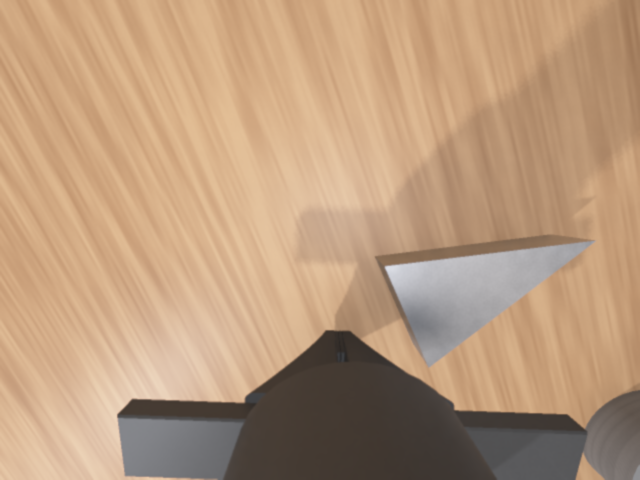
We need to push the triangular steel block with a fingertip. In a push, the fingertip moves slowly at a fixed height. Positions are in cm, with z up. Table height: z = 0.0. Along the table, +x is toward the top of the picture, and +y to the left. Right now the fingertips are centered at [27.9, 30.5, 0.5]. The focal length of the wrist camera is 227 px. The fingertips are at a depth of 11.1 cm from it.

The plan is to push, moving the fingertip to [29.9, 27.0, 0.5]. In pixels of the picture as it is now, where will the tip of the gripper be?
[411, 304]

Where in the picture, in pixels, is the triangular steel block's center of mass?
[455, 286]

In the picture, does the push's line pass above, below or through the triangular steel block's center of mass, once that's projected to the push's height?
Through it

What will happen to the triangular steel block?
It slides along with almost no turn.
